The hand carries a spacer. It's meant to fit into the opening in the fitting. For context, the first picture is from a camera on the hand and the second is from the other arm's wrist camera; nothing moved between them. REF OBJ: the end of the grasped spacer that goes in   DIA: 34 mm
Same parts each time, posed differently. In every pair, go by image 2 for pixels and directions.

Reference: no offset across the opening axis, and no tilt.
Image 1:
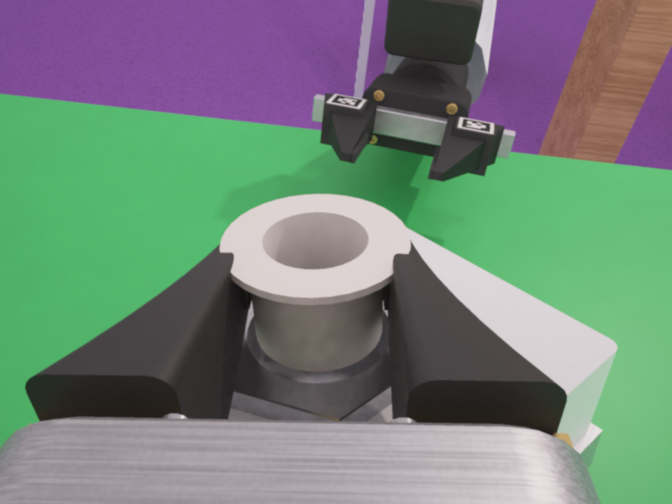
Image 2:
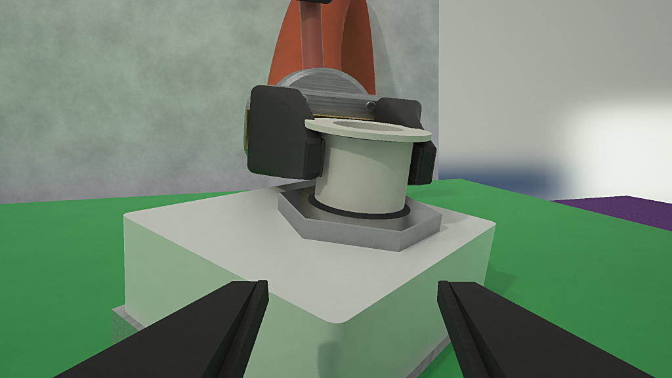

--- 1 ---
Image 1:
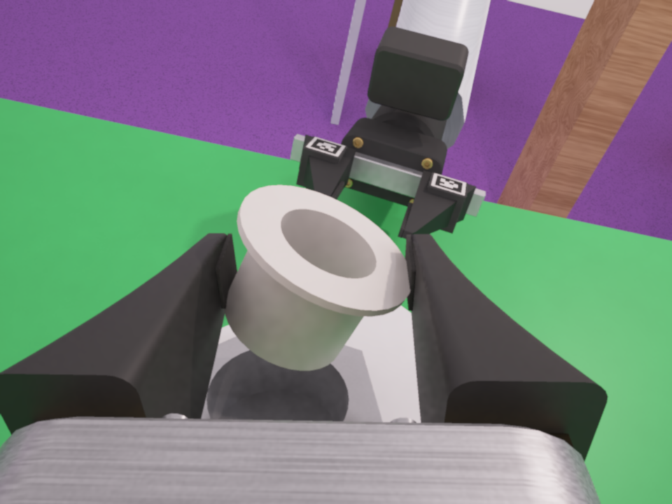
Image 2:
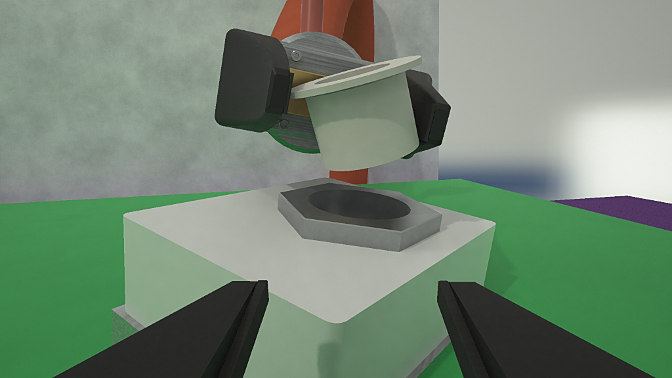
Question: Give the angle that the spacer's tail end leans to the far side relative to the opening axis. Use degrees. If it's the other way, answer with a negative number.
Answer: -7

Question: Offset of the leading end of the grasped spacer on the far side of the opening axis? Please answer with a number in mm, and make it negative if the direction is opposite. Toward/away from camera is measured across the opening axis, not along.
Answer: -7.4

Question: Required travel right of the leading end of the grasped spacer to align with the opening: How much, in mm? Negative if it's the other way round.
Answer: -2.2
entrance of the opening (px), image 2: [359, 202]
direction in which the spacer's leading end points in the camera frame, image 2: [0.25, 0.92, 0.31]

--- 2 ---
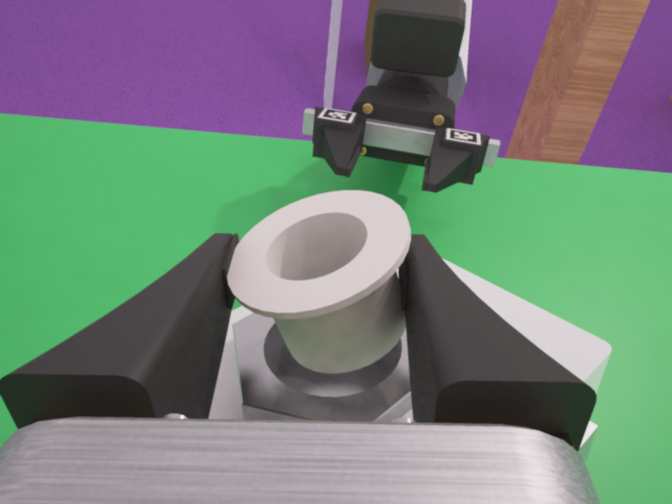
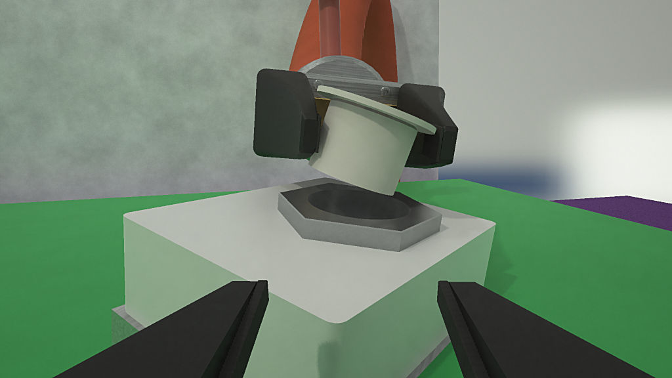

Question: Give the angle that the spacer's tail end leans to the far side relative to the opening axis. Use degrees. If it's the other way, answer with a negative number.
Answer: +7

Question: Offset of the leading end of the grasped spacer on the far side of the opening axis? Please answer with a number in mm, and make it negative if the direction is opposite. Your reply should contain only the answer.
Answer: +0.6

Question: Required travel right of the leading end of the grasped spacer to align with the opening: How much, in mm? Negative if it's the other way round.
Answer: +4.1
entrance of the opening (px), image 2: [359, 202]
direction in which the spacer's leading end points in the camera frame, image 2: [-0.34, 0.93, 0.13]

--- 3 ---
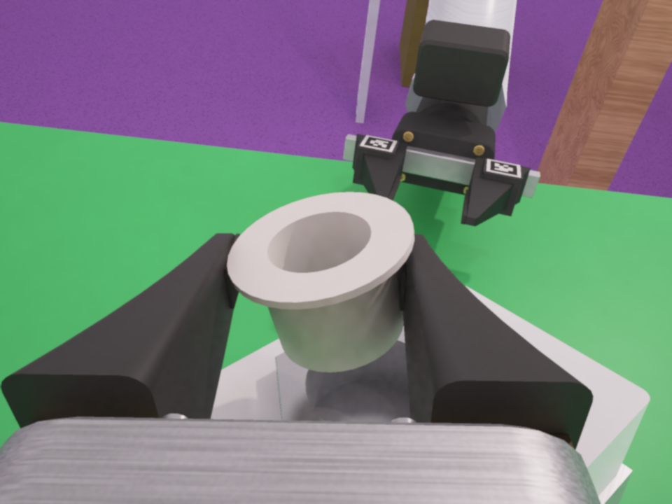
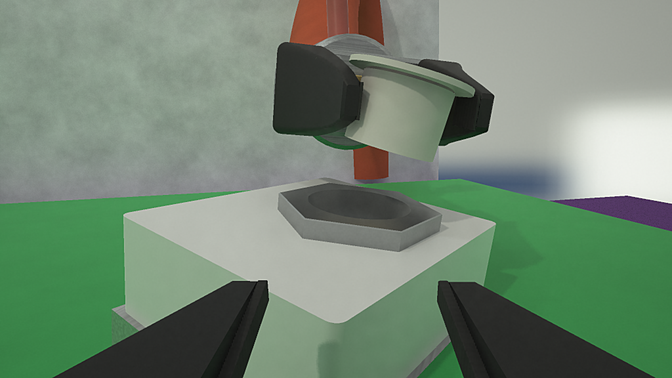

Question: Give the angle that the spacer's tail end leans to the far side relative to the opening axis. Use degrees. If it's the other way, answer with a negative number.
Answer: +4

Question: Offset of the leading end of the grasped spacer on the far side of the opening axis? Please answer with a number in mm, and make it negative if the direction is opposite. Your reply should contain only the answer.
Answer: +2.5

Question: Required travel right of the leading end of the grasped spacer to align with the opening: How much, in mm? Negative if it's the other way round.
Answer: -8.4
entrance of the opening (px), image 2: [359, 202]
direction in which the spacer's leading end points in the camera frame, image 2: [-0.28, 0.94, 0.18]
